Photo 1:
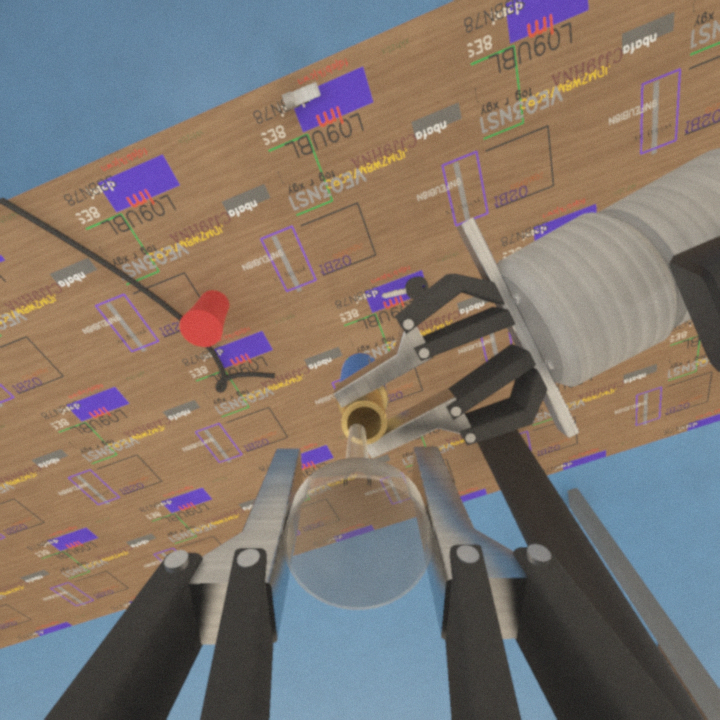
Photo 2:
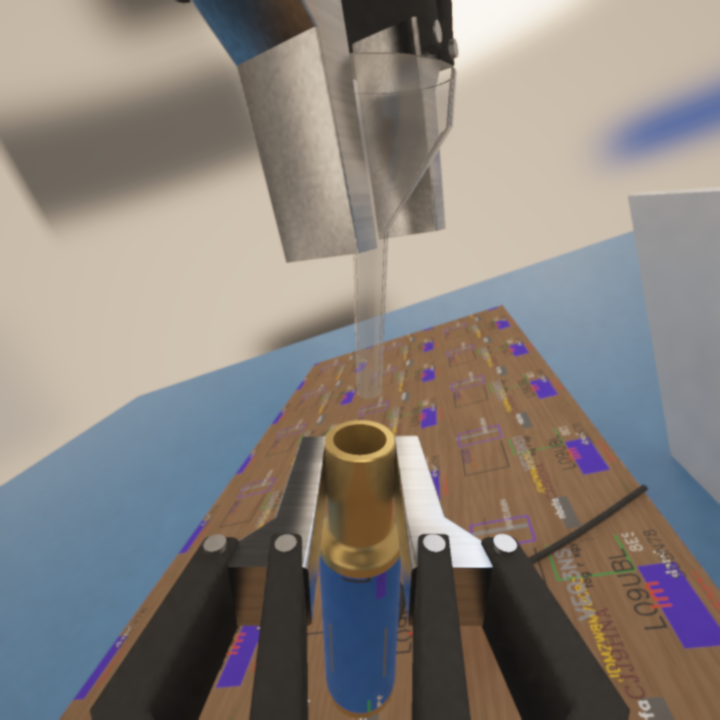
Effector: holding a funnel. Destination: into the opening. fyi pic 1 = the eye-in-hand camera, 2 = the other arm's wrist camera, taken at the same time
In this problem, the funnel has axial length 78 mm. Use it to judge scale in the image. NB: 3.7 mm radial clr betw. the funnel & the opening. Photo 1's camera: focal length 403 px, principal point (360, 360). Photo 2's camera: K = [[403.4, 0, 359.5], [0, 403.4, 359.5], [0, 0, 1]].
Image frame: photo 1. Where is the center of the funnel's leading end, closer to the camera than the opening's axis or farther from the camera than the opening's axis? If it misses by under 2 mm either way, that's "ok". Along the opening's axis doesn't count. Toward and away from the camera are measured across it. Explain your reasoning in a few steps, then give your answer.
Photo 1: tip at (356, 431), opening at (364, 423)
Photo 2: tip at (369, 392), opening at (359, 438)
Let g be the gap along the axis, d the offset away from photo 1's camera, and s the offset to the right in photo 1
s ≈ -3.4 mm
In photo 1 it looks 3.4 mm out along the axis: 0.33 g + 0.94 d + 0.03 s = 3.4
In photo 2 it looks 13.3 mm out along the axis: 0.82 g + 0.26 d - 0.5 s = 13.3
Solving: g = 14.6 mm, d = -1.4 mm
So: ok
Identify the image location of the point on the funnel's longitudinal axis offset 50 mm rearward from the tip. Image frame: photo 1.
(357, 488)
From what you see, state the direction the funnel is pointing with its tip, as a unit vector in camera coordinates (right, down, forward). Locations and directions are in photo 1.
[-0.01, -0.18, 0.98]
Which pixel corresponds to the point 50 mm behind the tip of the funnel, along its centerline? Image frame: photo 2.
(370, 212)
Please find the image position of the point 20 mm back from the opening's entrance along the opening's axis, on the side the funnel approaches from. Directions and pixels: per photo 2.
(359, 379)
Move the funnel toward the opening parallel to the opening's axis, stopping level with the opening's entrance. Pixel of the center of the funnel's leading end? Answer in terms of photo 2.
(368, 434)
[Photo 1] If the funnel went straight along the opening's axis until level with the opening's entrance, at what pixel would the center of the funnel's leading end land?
(356, 421)
